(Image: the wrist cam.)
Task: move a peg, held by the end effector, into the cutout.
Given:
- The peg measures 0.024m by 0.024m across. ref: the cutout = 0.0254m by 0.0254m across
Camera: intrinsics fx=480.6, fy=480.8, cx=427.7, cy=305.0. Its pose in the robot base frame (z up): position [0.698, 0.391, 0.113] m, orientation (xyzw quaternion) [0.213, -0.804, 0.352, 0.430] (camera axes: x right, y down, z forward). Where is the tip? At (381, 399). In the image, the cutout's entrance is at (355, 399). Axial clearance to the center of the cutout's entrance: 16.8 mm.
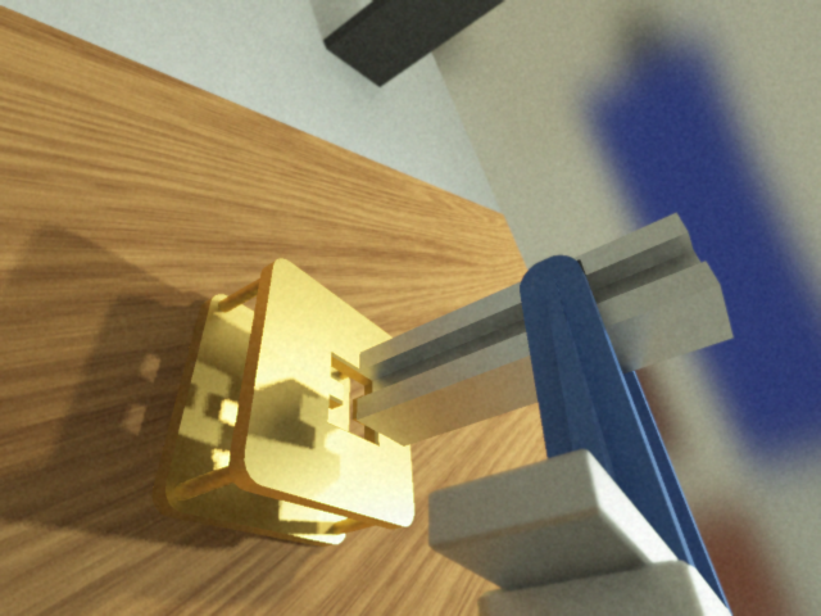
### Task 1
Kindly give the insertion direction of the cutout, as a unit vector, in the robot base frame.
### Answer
[0.00, 0.00, -1.00]
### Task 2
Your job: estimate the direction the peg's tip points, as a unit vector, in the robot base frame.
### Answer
[0.00, 0.00, -1.00]
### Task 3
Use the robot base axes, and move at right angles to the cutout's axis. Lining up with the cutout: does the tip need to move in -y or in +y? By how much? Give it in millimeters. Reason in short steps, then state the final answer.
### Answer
Move down in the image ≈ -3.3 mm, along [-0.72, 0.70, 0.00]
Move away from the camera ≈ 10.7 mm, along [-0.70, -0.72, 0.00]
y: -3.3 × 0.7 + 10.7 × -0.72 = -10.0 mm
Final answer: 10.0 mm -y
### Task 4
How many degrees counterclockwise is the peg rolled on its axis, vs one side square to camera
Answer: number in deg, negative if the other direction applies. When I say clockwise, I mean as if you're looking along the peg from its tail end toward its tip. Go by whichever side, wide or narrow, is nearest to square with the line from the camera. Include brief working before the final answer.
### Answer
Across its tip, its midline runs from (381, 434) to (381, 368)
Square to the camera, that would run from (394, 435) to (369, 364)
So it's rolled about 35° clockwise
Final answer: -35
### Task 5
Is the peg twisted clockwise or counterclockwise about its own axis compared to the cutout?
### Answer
clockwise
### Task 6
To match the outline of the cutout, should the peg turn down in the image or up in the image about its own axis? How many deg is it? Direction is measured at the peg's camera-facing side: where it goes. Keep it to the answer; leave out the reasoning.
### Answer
3 degrees down
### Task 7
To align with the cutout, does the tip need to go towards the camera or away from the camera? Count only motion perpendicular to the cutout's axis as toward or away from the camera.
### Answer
away
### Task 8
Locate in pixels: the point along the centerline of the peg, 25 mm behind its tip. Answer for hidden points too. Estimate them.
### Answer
(447, 374)
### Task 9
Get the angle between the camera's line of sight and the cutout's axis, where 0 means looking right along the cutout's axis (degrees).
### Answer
55
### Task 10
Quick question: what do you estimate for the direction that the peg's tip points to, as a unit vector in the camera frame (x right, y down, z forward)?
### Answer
[-0.84, 0.38, 0.38]
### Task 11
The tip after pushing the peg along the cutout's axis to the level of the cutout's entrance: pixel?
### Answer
(341, 415)
